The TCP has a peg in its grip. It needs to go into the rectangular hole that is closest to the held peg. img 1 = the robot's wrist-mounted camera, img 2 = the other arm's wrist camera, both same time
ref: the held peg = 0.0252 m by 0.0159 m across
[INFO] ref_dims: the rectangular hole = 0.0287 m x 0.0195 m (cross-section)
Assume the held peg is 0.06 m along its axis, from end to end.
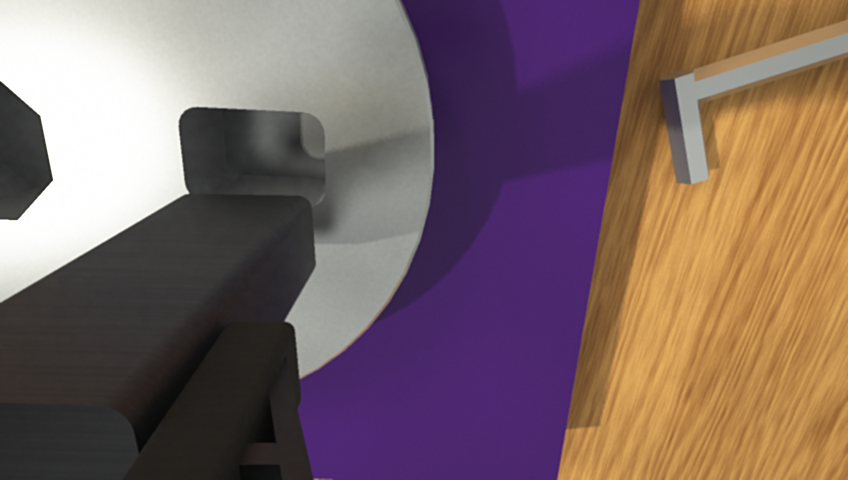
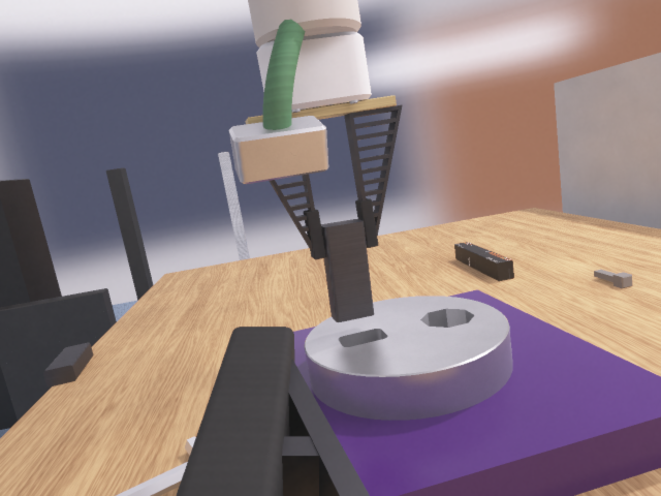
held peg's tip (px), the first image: [247, 235]
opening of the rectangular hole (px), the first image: [253, 158]
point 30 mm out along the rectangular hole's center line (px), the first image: [190, 201]
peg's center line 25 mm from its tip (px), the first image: [187, 294]
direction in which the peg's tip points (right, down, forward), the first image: [0.03, -0.34, 0.94]
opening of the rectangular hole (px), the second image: [362, 337]
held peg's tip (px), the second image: [352, 315]
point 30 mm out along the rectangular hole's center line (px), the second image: [355, 291]
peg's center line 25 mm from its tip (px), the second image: [347, 277]
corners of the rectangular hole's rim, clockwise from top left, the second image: [336, 337], [379, 327], [389, 337], [343, 348]
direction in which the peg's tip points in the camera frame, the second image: [0.13, 0.98, 0.18]
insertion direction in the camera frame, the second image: [0.16, 0.97, 0.19]
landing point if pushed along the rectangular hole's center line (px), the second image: [355, 331]
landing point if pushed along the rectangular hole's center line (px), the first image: [264, 216]

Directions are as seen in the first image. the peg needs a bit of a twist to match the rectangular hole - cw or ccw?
cw

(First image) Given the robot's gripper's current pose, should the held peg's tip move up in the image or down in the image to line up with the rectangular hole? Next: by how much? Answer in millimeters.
12.3 mm up

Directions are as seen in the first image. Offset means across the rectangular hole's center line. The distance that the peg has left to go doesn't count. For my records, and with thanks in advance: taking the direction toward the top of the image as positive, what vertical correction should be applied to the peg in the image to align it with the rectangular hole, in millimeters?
+12.3 mm

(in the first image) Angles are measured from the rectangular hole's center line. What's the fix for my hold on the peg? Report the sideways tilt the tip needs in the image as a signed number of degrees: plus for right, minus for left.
-2°

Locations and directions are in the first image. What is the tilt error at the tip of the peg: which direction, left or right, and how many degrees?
Right, 2°

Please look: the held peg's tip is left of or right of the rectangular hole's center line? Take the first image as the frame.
right

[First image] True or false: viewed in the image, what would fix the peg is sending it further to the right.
False
